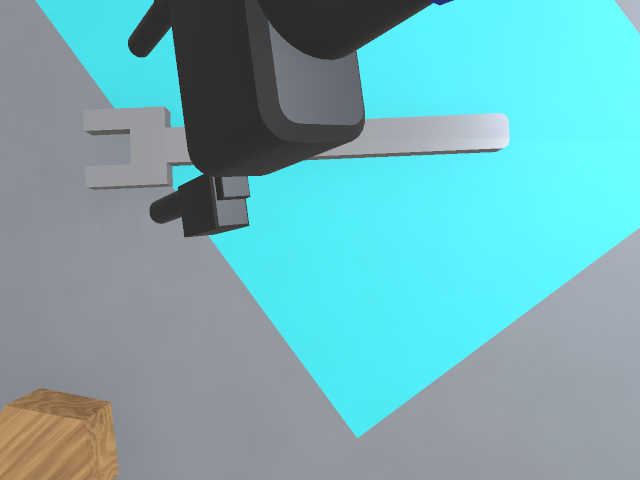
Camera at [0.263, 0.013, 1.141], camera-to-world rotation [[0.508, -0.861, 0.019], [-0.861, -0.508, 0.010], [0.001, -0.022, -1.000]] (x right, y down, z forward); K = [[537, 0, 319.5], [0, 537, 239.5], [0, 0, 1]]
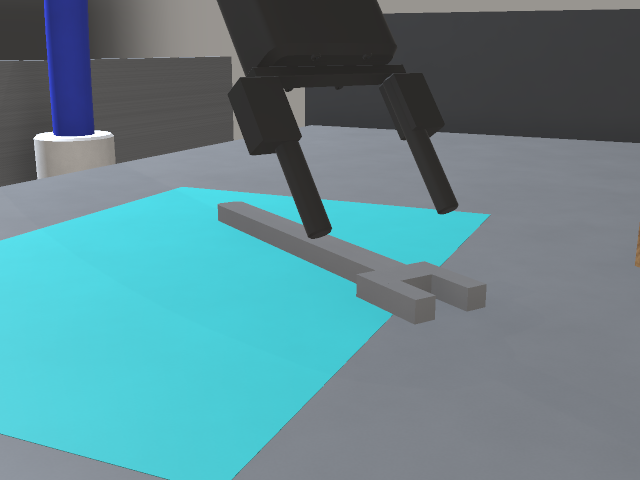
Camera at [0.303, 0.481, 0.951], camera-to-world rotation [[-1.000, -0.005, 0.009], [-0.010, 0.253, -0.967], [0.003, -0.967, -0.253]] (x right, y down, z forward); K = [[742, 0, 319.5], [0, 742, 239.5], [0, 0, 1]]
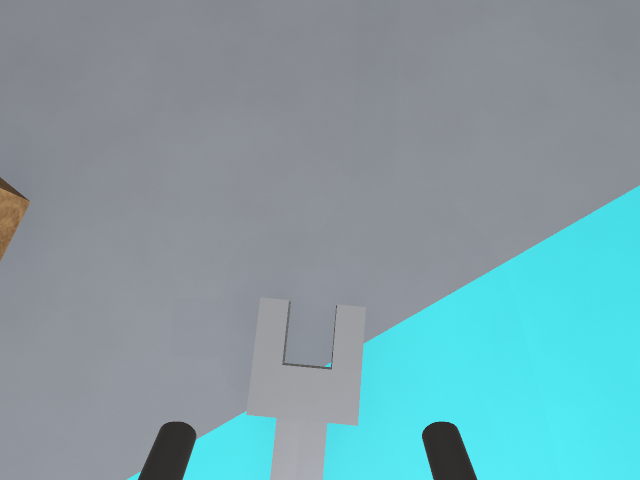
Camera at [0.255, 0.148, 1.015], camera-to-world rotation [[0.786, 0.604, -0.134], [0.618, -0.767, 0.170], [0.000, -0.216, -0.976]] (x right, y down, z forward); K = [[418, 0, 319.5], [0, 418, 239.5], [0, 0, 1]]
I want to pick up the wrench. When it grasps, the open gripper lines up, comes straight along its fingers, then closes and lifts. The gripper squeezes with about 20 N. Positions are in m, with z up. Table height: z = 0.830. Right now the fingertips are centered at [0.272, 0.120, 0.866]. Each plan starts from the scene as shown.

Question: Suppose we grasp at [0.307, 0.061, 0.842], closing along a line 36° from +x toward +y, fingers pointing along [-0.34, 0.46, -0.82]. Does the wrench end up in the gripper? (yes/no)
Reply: no

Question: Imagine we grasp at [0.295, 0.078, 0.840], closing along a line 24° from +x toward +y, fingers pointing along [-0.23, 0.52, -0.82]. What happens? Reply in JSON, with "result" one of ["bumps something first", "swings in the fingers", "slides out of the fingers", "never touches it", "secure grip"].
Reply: {"result": "secure grip"}

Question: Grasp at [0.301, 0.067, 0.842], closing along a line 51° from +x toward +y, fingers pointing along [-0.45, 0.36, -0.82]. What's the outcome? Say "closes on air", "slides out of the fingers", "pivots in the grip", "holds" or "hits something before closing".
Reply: slides out of the fingers

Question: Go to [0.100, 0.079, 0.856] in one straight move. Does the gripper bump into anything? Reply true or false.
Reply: true

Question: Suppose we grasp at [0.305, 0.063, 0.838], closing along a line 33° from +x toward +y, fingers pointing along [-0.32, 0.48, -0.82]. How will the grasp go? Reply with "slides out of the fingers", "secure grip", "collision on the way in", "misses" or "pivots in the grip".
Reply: secure grip

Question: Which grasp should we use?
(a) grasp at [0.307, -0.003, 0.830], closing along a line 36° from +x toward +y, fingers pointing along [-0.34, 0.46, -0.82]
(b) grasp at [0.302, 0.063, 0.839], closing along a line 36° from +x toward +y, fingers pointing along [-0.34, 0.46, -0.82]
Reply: (b)

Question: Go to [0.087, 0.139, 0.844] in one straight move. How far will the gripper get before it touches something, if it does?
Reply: About 0.119 m
